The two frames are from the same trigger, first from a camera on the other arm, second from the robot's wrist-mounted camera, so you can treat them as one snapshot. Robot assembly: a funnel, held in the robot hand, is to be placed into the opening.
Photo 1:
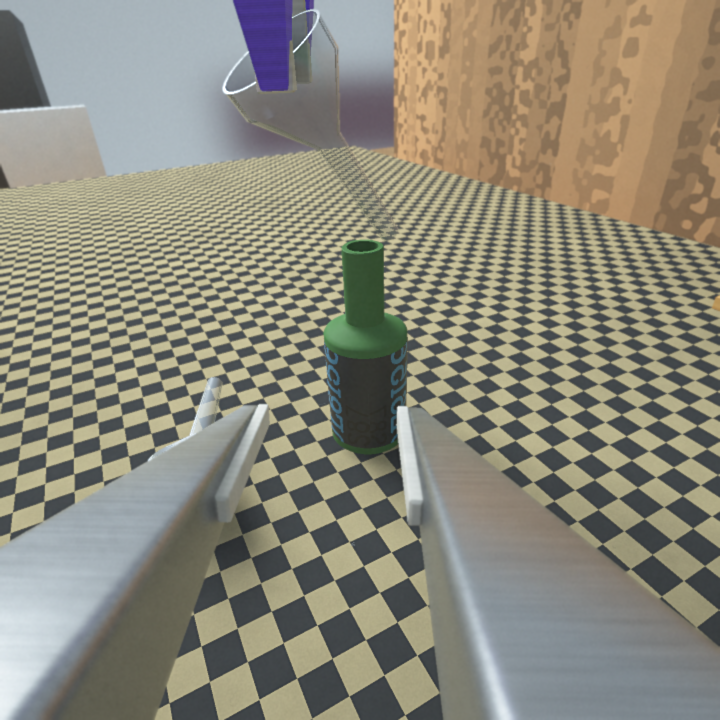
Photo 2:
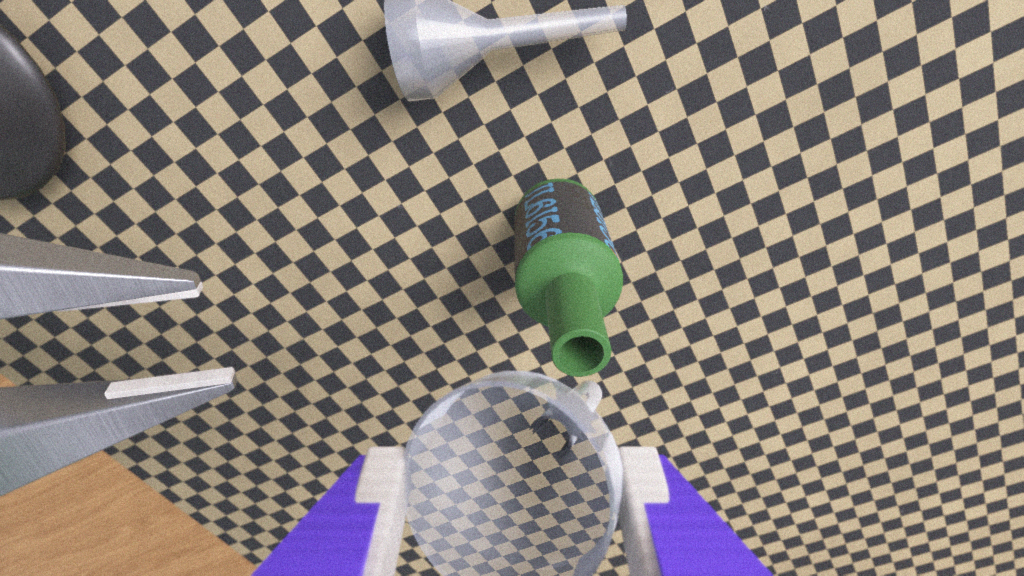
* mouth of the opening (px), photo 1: [362, 246]
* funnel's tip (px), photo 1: [389, 233]
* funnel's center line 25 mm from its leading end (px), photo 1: [359, 187]
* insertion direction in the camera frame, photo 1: [0.04, 0.84, 0.54]
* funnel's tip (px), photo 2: [588, 393]
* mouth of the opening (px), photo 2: [581, 354]
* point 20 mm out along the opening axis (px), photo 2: [589, 402]
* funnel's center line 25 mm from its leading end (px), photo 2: [570, 413]
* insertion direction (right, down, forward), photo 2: [0.00, -0.51, 0.86]
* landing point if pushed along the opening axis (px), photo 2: [587, 384]
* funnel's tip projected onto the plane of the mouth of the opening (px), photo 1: [390, 243]
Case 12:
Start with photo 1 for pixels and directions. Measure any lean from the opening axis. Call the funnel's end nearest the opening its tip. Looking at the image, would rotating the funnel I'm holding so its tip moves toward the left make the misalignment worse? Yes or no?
No
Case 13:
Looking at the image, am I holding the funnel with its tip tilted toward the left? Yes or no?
No
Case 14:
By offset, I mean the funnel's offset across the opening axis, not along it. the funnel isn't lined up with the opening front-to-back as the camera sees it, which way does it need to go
forward, toward the camera
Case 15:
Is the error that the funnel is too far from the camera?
Yes
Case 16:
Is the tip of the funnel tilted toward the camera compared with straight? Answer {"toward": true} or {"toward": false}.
{"toward": false}
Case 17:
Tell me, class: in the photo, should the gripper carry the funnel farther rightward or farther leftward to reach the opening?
It should carry it farther leftward.
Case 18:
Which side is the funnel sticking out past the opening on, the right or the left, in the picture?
right
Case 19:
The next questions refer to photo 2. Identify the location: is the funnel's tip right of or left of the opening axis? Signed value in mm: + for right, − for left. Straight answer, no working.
0.1
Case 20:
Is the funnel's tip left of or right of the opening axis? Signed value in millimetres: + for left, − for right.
-0.1
